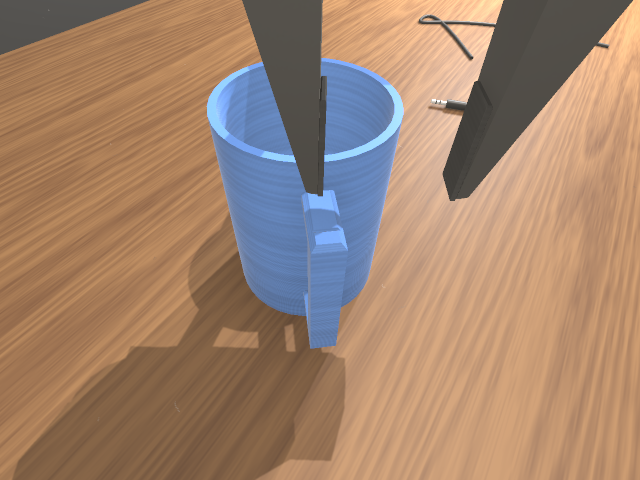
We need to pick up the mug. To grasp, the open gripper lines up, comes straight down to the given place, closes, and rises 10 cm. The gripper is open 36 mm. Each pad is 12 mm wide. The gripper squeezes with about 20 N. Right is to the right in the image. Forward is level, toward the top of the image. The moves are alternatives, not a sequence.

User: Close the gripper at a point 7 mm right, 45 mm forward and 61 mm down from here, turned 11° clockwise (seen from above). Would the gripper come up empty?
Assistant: No.

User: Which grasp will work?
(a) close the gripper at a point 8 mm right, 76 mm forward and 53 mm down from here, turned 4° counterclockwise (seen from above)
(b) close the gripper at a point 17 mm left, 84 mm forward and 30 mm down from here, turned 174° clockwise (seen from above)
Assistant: (a)

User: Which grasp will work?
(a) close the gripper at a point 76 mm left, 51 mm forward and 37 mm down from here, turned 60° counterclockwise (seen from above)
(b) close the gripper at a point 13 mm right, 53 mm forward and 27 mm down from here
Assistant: (b)

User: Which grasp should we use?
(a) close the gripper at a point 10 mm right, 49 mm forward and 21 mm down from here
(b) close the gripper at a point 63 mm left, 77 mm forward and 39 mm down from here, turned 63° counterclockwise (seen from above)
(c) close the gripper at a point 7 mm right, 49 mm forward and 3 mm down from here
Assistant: (a)

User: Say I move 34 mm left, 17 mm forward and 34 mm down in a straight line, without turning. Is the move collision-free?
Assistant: No.
